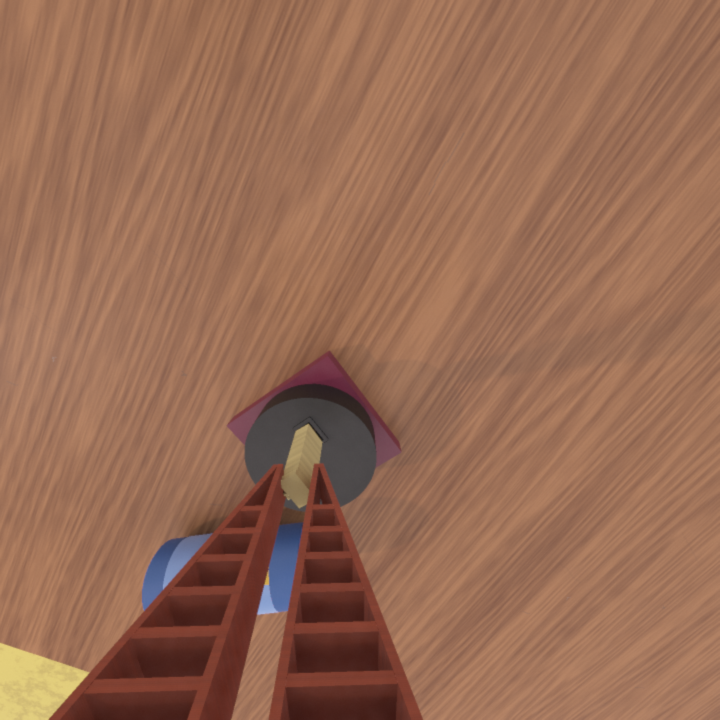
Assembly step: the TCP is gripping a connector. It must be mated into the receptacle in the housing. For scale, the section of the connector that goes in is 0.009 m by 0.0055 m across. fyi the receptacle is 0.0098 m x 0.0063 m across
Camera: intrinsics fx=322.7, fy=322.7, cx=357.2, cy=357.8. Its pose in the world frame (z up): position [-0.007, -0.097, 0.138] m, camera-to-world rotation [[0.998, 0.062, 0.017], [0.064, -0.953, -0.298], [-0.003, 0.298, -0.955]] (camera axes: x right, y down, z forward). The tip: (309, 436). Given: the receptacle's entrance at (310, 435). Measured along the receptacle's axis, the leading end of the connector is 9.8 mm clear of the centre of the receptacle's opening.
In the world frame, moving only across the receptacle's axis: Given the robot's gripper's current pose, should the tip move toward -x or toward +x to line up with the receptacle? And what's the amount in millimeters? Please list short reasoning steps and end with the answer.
Move to the right ≈ 0.3 mm, along [0.98, -0.21, 0.00]
Move further from the camera ≈ 5.5 mm, along [-0.21, -0.98, 0.00]
x: 0.3 × 0.98 + 5.5 × -0.21 = -0.9 mm
So: 0.9 mm -x
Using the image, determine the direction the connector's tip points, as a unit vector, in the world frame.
[-0.03, 0.02, -1.00]
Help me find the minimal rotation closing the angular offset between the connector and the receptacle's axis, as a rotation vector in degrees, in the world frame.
[-1, -2, 0]
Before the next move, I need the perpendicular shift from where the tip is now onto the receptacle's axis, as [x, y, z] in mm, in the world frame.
[-0.9, -5.4, 0.0]
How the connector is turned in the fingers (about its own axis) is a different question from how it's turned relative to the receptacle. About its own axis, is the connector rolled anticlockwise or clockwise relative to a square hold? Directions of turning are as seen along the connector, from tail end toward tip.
Anticlockwise
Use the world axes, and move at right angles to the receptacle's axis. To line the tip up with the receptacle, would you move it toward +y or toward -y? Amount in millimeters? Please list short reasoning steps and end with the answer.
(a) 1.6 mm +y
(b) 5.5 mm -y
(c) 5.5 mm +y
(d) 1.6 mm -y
Move to the right ≈ 0.3 mm, along [0.98, -0.21, 0.00]
Move further from the camera ≈ 5.5 mm, along [-0.21, -0.98, 0.00]
y: 0.3 × -0.21 + 5.5 × -0.98 = -5.5 mm
So: b
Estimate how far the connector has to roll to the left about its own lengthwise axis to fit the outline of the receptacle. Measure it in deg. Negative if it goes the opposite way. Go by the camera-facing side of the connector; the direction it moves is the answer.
+4
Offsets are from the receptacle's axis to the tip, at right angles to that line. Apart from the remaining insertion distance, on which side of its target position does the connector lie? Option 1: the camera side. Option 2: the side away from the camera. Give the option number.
1
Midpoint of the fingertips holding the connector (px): (299, 480)
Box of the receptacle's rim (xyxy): [296, 421, 324, 447]
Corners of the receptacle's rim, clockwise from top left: (296, 430), (309, 421), (324, 439), (311, 447)
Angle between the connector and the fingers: 0°
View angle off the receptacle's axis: 32°
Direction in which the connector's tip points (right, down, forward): [-0.02, -0.32, 0.95]
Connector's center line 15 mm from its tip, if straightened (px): (302, 461)
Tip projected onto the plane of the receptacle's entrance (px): (312, 423)
